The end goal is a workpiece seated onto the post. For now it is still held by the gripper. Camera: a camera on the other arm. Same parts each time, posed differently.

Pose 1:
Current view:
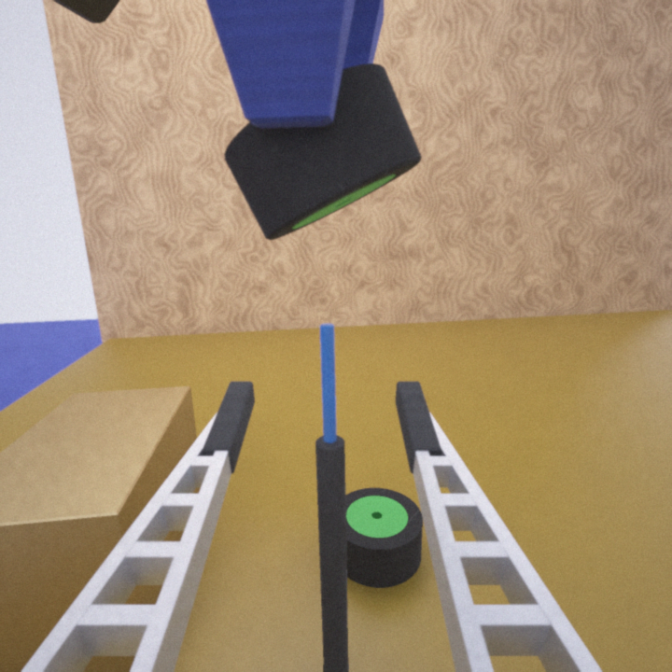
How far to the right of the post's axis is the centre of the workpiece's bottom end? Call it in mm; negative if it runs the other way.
5.0

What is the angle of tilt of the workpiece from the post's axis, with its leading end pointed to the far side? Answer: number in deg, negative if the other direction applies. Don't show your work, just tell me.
-2

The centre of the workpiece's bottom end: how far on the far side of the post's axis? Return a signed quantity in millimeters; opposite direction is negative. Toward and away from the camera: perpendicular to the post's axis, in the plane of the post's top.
2.4

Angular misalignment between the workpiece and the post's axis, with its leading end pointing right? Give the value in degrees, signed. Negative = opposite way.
25
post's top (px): (327, 324)

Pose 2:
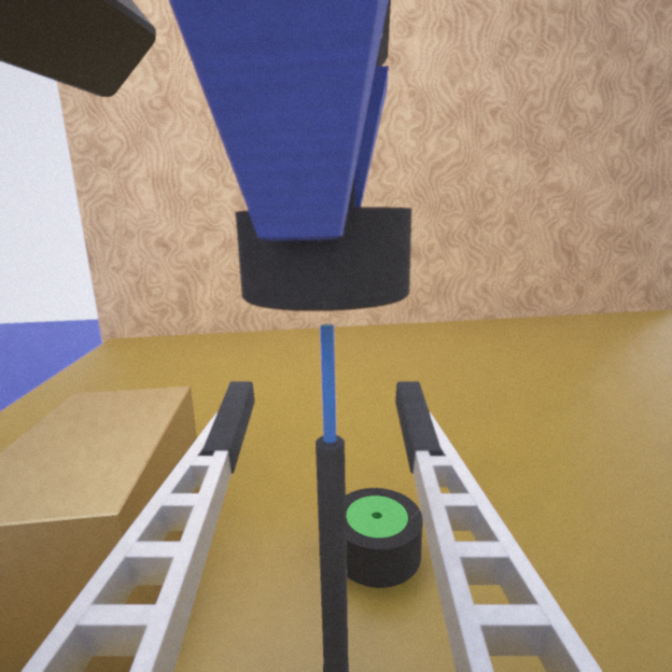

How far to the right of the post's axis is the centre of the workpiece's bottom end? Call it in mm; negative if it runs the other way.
0.0

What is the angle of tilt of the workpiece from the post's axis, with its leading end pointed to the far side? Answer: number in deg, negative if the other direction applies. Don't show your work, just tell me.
0

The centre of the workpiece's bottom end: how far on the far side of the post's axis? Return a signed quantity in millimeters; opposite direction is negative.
0.0

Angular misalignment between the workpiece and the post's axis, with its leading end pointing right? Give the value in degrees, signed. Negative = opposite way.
0
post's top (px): (327, 324)

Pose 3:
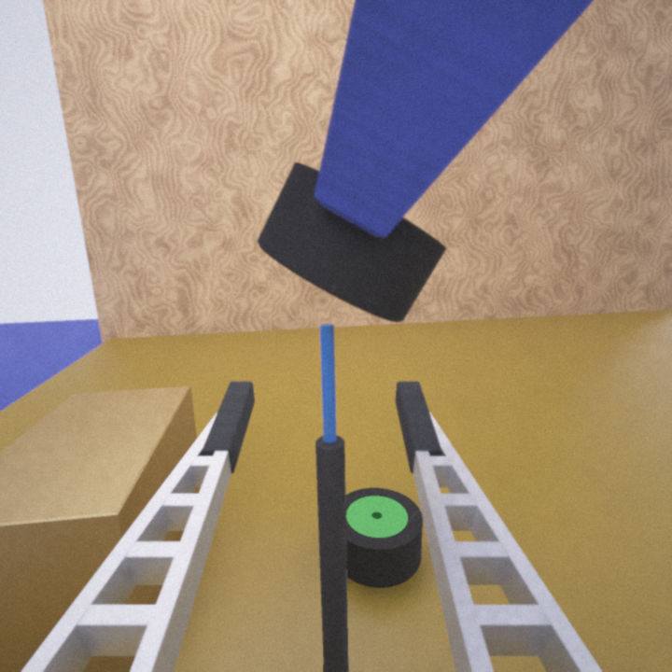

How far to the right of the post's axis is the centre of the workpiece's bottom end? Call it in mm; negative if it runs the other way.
1.4

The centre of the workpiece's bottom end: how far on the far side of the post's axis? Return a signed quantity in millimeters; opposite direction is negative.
1.6

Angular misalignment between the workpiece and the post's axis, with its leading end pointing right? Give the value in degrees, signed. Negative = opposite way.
-30
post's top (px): (327, 324)

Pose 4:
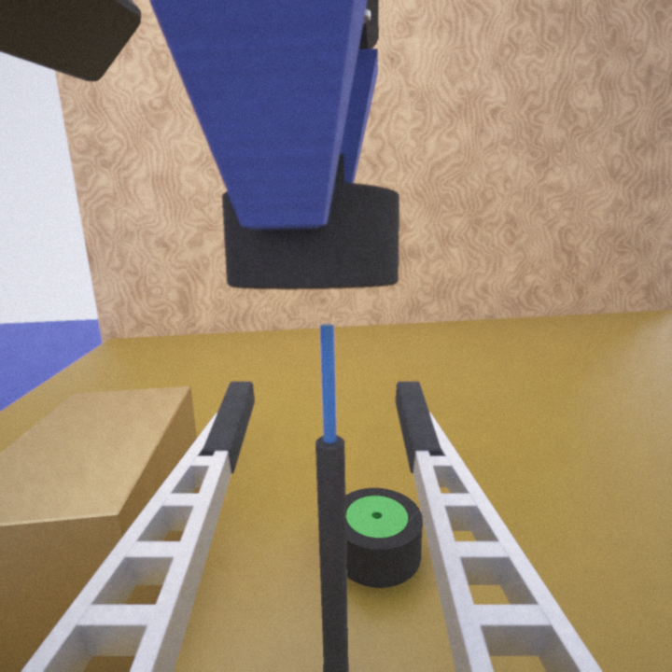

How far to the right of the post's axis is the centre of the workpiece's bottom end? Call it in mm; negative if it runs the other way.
-3.3

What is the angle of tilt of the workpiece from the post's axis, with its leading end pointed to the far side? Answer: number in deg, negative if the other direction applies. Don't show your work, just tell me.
-5

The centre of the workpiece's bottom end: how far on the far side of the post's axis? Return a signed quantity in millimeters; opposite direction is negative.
-1.4

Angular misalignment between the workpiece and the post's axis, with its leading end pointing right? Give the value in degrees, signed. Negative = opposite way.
-1
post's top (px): (327, 324)

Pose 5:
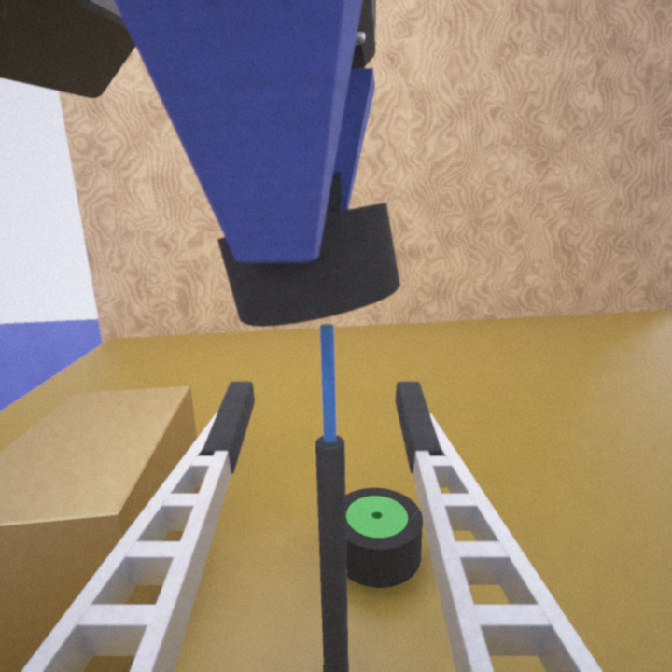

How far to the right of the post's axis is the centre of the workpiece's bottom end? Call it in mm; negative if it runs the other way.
-1.7

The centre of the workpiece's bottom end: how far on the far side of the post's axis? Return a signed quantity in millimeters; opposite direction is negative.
1.3

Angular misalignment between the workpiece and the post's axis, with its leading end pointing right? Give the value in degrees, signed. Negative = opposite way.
11
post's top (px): (327, 324)

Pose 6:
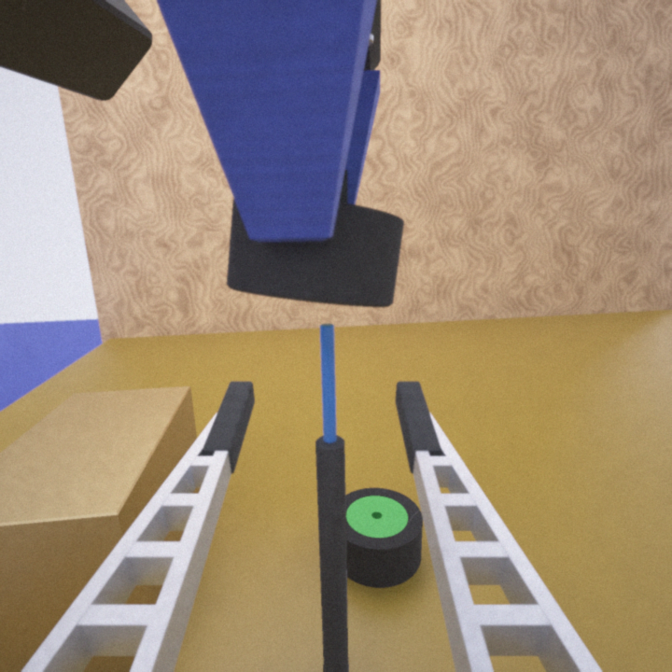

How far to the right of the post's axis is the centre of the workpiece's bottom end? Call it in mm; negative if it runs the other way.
-4.2

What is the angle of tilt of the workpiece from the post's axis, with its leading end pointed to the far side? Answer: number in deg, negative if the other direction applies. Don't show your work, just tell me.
-6

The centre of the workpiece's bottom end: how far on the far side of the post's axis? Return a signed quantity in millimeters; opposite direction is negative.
0.5

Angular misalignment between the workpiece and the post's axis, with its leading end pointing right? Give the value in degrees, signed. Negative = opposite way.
-8
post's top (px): (327, 324)

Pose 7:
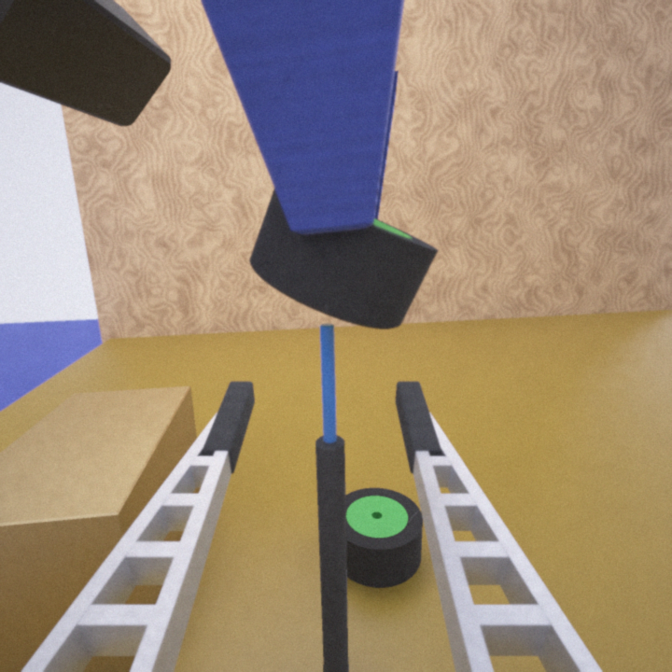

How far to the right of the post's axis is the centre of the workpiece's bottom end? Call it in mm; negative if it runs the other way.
0.2

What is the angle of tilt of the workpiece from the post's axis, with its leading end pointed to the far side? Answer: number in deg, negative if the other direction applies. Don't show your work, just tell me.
6

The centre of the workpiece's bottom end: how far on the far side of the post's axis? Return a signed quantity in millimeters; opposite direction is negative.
2.0

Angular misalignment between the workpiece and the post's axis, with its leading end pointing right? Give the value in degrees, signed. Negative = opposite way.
-24
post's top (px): (327, 324)

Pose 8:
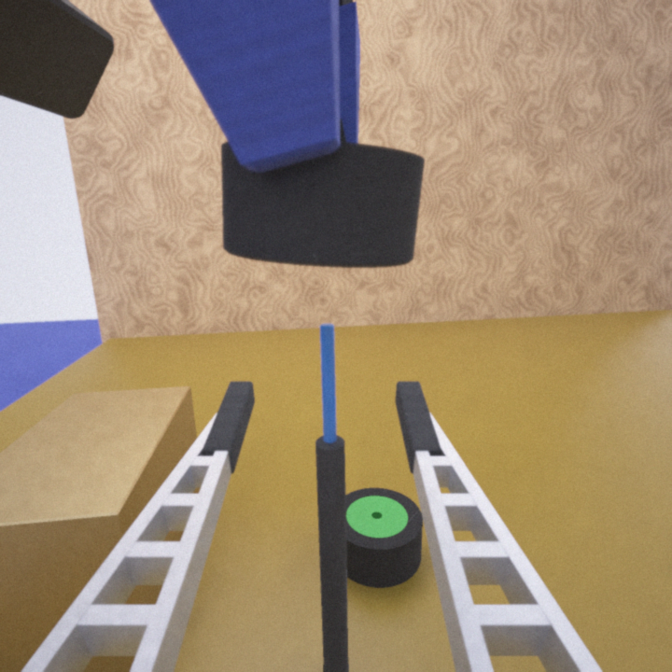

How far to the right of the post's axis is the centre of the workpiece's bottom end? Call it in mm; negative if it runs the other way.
-1.5

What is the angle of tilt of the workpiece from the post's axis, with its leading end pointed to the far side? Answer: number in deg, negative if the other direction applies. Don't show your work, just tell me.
2

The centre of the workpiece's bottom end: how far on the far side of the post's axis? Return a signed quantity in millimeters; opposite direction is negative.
-10.0

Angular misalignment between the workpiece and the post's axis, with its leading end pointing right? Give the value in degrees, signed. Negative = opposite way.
-5
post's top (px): (327, 324)
